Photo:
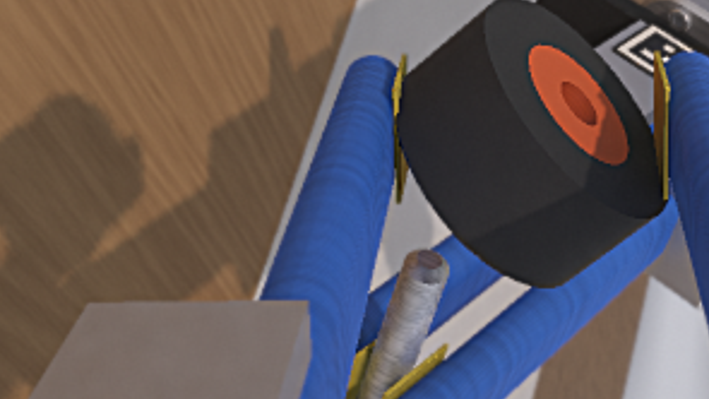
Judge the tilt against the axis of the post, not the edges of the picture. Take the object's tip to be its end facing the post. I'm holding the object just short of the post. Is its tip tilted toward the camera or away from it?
Toward the camera.

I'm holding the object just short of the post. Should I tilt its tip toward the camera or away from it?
Away from the camera.

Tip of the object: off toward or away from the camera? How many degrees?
Toward, 9°

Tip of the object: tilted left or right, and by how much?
Left by 28°

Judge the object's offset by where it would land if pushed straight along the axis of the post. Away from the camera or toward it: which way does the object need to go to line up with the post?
toward

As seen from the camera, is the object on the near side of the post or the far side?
far

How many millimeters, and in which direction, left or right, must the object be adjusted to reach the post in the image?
3.3 mm, left

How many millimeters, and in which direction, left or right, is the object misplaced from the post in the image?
3.3 mm, right
